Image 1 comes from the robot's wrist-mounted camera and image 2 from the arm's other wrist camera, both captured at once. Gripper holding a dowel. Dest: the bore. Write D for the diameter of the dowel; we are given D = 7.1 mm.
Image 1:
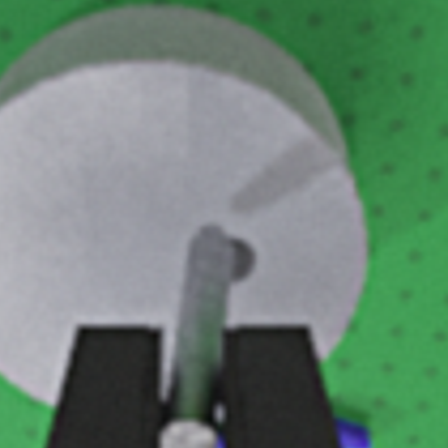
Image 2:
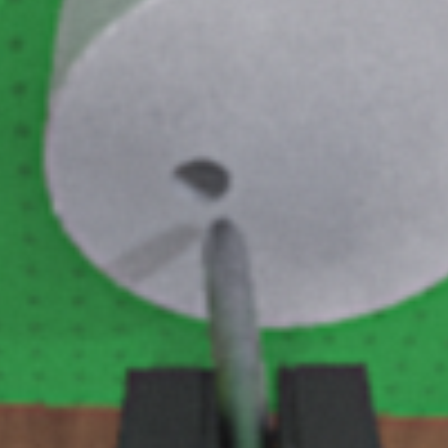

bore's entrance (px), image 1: [229, 260]
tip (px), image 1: [211, 235]
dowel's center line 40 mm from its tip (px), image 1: [193, 398]
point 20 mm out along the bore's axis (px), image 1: [231, 331]
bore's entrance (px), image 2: [200, 182]
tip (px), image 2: [222, 228]
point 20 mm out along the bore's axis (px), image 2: [202, 281]
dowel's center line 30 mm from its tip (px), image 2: [240, 384]
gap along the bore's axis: 3 mm
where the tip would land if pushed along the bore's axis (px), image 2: [221, 213]
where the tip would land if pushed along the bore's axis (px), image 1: [211, 225]
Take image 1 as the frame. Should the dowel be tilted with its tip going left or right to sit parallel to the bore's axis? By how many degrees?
left, 3°
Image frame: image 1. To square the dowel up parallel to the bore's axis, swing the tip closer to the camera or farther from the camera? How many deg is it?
0°
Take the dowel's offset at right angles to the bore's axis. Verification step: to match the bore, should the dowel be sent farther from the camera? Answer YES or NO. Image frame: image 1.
YES
